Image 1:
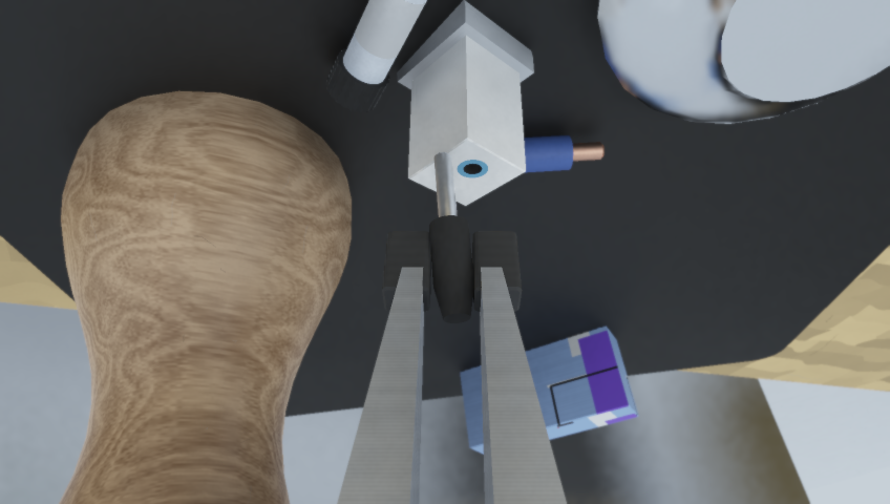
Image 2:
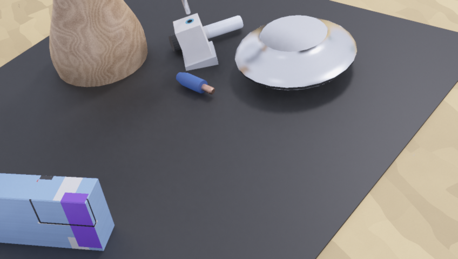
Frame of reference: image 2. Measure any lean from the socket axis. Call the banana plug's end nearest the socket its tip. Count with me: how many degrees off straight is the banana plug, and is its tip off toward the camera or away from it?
4 degrees, away from the camera.
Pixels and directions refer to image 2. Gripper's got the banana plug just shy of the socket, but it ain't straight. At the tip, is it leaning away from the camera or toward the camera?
Away
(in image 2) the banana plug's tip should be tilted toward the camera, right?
yes
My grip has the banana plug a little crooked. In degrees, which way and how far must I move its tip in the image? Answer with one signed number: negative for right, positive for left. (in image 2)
-3°
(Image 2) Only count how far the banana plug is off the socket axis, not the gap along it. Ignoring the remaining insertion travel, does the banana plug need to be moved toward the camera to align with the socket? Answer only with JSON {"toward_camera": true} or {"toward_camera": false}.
{"toward_camera": true}
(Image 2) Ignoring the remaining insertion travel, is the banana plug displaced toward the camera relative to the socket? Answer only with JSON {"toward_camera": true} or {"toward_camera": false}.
{"toward_camera": false}
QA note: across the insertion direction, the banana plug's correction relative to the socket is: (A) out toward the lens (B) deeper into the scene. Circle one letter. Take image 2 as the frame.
A
